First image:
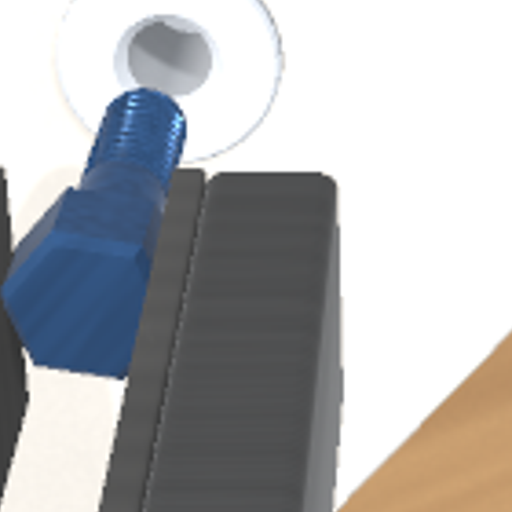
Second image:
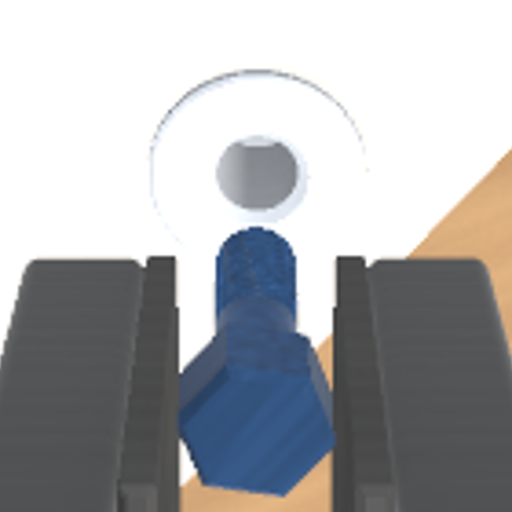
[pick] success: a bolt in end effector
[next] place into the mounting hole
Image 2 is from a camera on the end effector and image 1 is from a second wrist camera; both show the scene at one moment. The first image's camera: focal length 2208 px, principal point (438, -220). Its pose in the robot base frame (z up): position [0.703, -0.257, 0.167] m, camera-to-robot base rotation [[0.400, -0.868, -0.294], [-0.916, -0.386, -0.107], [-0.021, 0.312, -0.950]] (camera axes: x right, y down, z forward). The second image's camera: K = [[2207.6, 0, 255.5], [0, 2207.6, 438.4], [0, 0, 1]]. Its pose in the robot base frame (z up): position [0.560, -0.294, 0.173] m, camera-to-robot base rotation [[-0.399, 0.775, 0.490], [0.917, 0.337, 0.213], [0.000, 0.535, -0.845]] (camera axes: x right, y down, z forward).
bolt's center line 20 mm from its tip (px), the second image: (255, 403)
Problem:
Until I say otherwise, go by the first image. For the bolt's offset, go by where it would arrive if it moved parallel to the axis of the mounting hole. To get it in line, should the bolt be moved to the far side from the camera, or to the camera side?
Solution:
To the far side from the camera, 1.0 mm.
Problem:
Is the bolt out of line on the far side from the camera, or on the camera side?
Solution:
On the camera side, 1.0 mm.
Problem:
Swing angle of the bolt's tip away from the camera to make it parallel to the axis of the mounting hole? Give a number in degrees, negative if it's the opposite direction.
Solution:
0
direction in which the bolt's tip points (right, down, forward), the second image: [0.00, -0.53, 0.85]
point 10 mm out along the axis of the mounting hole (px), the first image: (148, 126)
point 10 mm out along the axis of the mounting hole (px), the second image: (257, 237)
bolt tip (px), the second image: (255, 261)
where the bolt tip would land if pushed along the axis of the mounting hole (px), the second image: (255, 190)
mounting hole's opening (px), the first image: (167, 64)
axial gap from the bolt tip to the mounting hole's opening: 11.8 mm
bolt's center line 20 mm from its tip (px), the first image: (97, 275)
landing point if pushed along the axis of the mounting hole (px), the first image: (168, 52)
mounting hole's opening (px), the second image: (257, 178)
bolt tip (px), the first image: (145, 124)
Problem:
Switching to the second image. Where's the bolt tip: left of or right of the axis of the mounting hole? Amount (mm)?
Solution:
left, 0.1 mm
